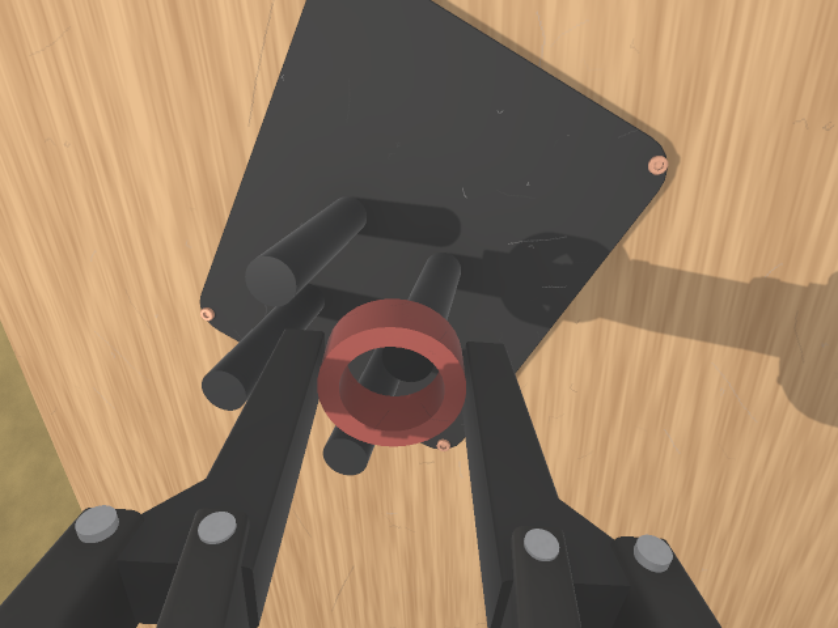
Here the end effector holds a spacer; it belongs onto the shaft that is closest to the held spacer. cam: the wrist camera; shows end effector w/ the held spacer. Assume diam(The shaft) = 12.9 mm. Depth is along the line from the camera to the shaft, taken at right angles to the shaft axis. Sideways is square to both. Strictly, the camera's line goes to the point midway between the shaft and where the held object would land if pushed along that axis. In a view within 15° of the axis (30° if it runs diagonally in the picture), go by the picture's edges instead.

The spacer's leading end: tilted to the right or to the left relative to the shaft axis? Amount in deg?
11 degrees left

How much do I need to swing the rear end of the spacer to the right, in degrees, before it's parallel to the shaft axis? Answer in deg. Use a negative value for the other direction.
-11

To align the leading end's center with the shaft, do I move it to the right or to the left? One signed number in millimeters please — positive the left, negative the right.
-3.1

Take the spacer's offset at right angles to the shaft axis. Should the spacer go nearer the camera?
No

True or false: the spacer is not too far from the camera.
True
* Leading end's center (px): (394,358)
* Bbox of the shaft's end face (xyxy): [382, 336, 433, 382]
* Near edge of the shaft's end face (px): (416,338)
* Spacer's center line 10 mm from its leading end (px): (392,383)
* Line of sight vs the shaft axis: 32 degrees
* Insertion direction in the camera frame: [0.18, -0.42, 0.89]
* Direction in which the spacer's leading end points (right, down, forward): [0.00, -0.49, 0.87]
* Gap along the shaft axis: 4.3 mm
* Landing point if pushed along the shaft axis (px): (398,349)
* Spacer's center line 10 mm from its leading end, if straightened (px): (384,381)
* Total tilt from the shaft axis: 11 degrees
